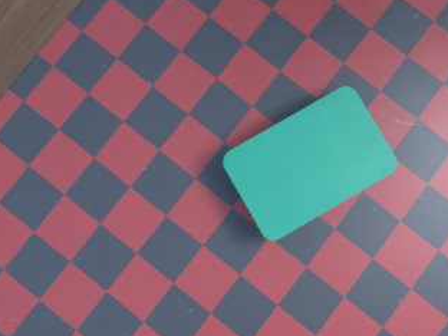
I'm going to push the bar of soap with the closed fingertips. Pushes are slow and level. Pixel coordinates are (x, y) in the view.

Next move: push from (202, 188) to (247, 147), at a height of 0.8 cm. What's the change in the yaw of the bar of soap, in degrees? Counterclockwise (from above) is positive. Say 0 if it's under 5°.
-25
